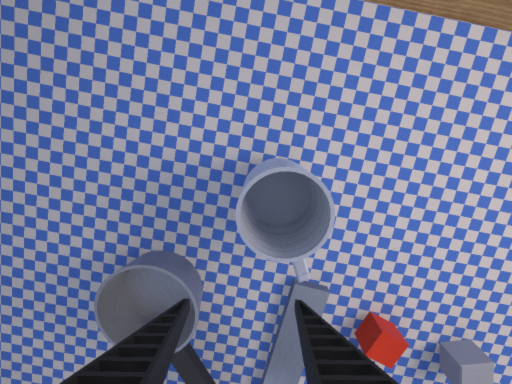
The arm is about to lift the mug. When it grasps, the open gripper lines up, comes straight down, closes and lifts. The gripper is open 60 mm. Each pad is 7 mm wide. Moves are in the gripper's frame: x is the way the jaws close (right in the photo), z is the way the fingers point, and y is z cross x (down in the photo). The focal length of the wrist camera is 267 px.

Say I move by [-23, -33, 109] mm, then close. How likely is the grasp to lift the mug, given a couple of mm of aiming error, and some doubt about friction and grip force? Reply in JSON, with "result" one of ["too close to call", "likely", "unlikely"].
{"result": "likely"}

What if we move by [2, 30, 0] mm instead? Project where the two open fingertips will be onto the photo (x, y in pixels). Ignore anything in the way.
[196, 349] and [297, 350]

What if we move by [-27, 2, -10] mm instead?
[136, 317] and [247, 319]

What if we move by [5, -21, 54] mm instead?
[213, 235] and [292, 235]

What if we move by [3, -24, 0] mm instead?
[193, 264] and [301, 265]

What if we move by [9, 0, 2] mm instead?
[206, 301] and [309, 302]

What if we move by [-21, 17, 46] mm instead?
[179, 286] and [258, 287]

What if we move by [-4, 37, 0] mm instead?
[185, 358] and [285, 360]

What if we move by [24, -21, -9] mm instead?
[228, 278] and [343, 279]
